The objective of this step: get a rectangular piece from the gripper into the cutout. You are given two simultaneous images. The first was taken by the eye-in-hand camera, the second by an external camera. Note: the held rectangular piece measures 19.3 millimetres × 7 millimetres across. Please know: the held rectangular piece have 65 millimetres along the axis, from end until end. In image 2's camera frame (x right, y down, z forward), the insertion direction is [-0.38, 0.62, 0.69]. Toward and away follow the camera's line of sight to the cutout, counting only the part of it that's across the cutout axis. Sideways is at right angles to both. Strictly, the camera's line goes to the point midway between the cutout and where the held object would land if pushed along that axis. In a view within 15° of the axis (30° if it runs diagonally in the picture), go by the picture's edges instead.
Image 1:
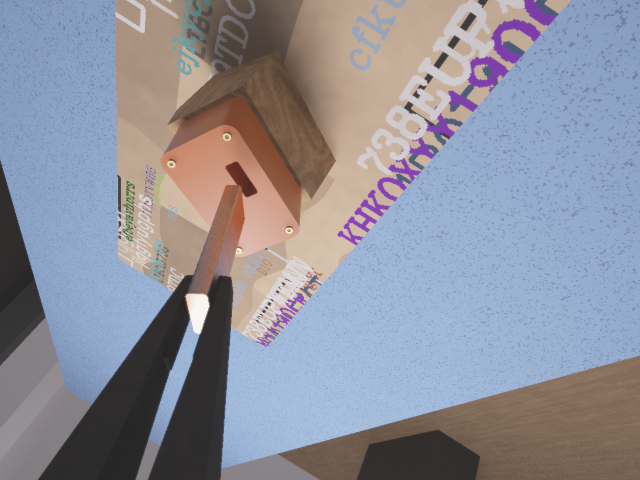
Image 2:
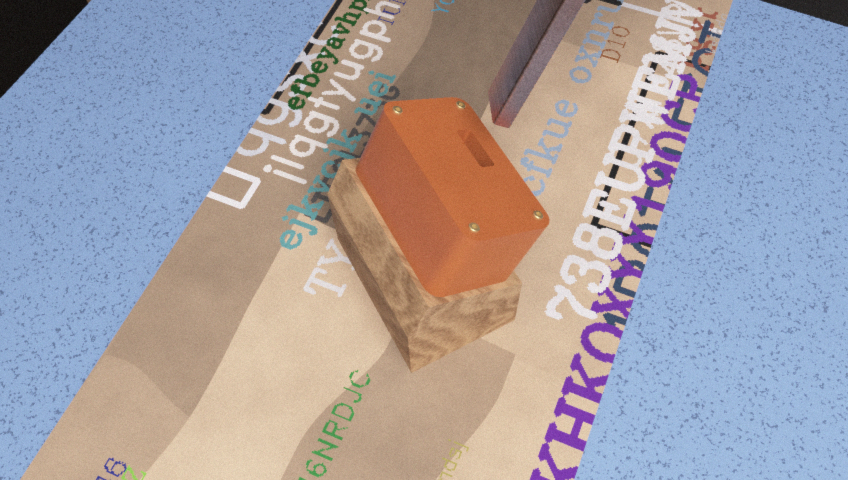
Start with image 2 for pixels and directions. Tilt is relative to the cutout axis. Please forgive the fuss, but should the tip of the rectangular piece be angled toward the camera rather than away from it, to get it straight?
Yes
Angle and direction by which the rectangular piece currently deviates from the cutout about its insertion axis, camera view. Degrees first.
27° clockwise
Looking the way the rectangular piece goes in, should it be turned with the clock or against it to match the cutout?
Against it
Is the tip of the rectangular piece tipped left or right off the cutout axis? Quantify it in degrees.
right, 1°
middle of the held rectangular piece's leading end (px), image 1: (235, 203)
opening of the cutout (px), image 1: (241, 179)
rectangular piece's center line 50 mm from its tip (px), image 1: (210, 282)
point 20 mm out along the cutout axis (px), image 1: (235, 203)
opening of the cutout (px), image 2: (475, 147)
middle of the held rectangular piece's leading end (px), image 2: (498, 108)
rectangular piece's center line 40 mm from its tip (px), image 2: (549, 19)
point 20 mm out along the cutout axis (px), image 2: (498, 109)
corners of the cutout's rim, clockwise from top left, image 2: (455, 130), (469, 129), (495, 165), (481, 167)
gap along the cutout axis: 20.3 mm
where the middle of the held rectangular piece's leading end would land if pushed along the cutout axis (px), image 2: (475, 147)
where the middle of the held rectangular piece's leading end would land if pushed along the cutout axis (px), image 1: (241, 179)
